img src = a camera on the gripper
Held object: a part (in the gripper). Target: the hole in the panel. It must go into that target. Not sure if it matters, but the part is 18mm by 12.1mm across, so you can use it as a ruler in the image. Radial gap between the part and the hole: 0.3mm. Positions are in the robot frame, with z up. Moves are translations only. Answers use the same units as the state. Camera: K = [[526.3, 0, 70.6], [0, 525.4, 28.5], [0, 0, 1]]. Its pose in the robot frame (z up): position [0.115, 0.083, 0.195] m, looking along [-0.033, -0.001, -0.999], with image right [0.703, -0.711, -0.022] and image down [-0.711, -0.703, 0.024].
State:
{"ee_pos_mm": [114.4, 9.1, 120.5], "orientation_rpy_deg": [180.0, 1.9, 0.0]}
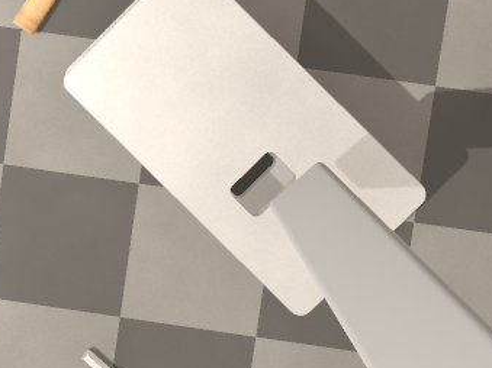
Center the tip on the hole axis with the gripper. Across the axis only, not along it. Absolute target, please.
[108.9, 7.3, 120.5]
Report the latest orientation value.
[180.0, 1.9, 0.0]
